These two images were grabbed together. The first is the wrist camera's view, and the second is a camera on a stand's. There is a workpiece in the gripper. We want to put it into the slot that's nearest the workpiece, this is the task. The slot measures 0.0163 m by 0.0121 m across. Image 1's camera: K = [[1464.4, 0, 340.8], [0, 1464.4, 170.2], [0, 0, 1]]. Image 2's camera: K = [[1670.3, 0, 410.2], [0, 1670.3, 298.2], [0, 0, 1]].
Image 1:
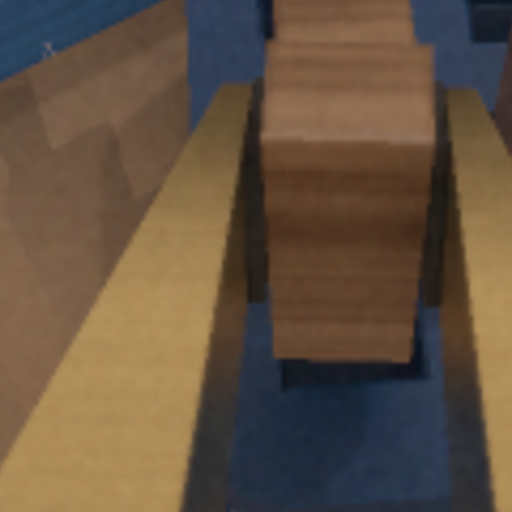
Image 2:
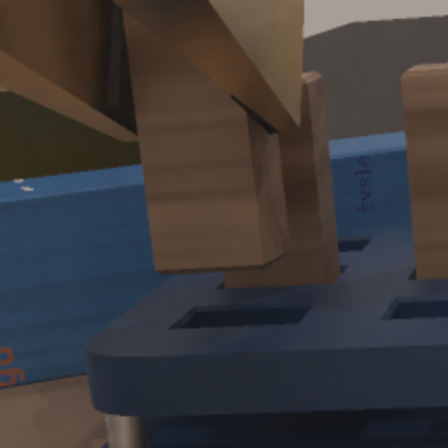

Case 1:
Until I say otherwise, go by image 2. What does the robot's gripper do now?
Twist the workpiece 6.0° counterclockwise, as seen from its upper end. Move the workpiece 2 mm right and 1 mm away from the camera. Then guide it straight in.
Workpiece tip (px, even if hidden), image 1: (343, 319)
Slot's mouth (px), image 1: (352, 332)
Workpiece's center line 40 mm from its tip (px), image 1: (348, 112)
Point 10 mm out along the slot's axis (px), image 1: (356, 293)
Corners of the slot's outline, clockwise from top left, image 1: (280, 291), (415, 283), (426, 375), (286, 384)
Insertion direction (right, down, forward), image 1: [-0.04, 0.53, 0.84]
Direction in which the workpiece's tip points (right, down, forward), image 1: [-0.01, 0.56, 0.83]
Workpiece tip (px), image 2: (224, 265)
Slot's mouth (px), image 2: (244, 314)
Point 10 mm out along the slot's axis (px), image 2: (236, 241)
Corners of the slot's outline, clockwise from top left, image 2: (173, 328), (197, 307), (312, 301), (293, 322)
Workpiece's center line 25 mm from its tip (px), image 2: (202, 77)
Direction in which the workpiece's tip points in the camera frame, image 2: [0.10, 0.98, 0.18]
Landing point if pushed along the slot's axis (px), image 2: (230, 318)
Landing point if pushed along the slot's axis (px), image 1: (340, 347)

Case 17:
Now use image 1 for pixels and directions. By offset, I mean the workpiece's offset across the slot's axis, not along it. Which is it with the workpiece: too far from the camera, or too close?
Too close to the camera, 2 mm.

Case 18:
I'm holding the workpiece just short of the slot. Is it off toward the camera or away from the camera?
It's off toward the camera.
